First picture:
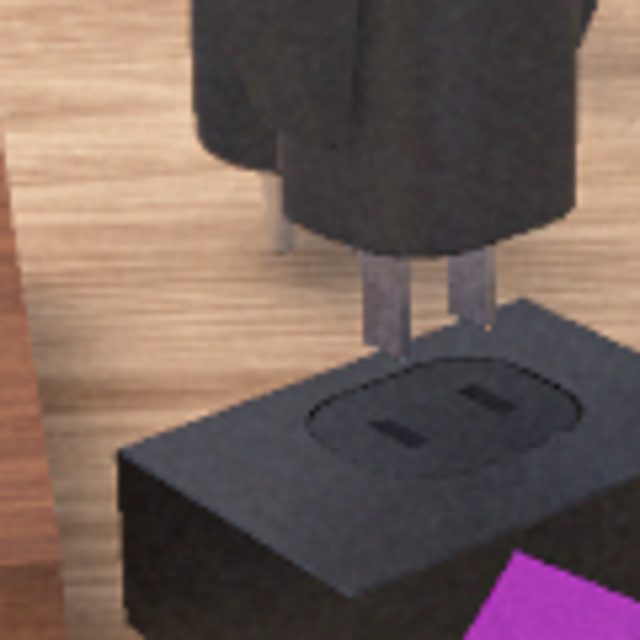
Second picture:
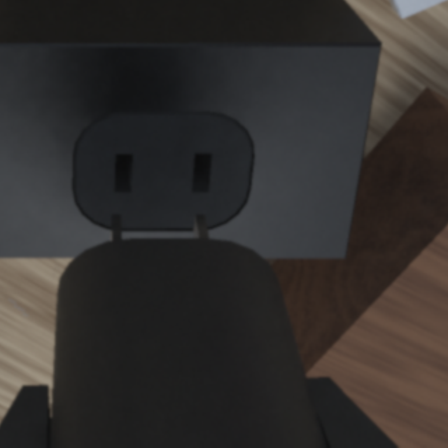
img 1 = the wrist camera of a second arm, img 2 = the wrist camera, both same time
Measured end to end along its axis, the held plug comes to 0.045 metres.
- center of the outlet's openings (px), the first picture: [444, 416]
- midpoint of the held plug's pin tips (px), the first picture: [430, 337]
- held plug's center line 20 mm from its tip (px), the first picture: [427, 167]
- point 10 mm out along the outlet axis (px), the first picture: [444, 335]
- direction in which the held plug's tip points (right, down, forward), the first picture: [0.08, 0.93, 0.37]
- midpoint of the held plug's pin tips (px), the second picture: [157, 228]
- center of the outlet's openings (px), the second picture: [162, 173]
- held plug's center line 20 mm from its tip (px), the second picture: [170, 343]
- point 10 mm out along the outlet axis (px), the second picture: [171, 215]
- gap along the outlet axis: 8 mm
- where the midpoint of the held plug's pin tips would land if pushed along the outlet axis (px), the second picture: [151, 194]
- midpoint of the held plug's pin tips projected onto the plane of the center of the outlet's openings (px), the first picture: [430, 398]
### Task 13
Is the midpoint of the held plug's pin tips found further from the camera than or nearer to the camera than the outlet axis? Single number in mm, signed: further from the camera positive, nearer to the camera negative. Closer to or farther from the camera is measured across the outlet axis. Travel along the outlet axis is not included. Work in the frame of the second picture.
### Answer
4
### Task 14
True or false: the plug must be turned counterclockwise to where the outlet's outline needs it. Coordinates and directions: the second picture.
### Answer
False
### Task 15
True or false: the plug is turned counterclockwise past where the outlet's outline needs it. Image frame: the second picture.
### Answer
True
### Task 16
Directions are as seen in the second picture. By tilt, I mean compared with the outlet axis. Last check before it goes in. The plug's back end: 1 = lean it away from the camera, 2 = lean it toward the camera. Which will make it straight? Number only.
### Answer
2
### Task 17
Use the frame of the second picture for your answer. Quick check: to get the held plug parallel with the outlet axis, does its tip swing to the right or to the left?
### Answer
left
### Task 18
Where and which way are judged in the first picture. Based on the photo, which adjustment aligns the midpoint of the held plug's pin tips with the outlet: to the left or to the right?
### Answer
right
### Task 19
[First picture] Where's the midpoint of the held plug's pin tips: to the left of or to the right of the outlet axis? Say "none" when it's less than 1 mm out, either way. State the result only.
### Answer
left
